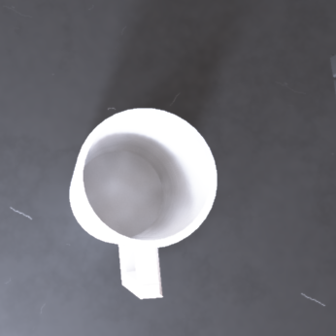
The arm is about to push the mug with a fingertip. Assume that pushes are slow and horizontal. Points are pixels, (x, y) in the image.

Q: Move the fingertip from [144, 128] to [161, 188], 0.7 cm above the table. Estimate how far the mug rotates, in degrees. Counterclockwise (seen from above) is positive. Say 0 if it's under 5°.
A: -32
